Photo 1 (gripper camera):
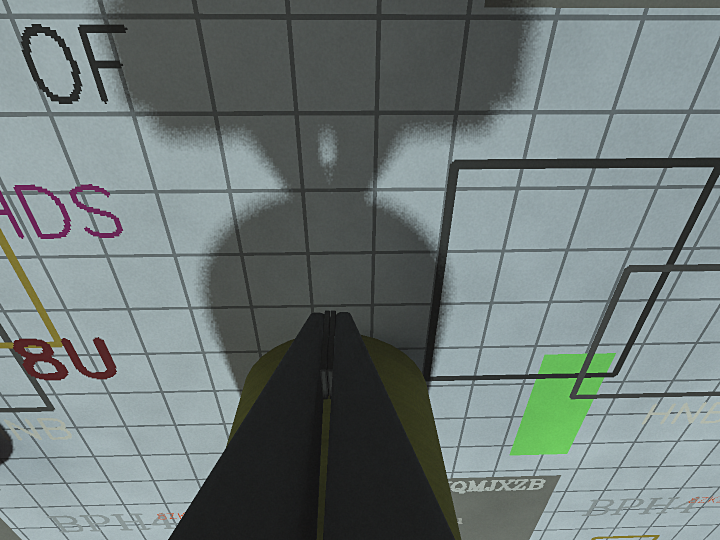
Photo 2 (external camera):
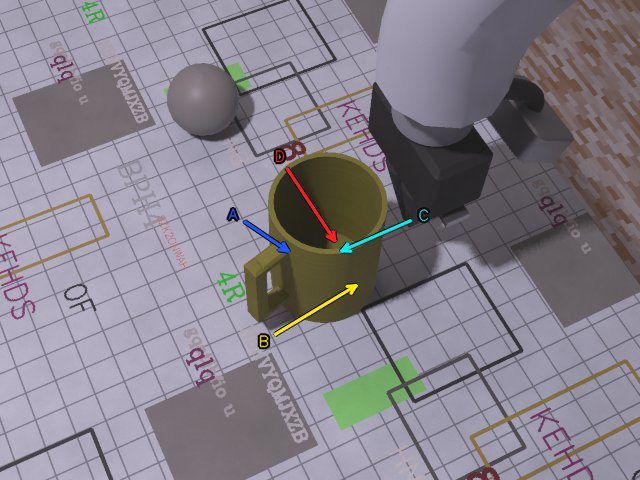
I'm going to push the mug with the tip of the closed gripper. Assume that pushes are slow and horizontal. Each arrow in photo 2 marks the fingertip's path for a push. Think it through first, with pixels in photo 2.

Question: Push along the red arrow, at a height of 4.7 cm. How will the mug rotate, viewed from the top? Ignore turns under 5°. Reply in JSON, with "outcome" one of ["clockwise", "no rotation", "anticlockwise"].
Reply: Center of mass: (318, 250)
Path: (287, 168) to (334, 240)
Looking along the push, its line passes 1.3 cm left of the center of mass.
Pushing on the left turns it clockwise.
Answer: {"outcome": "clockwise"}
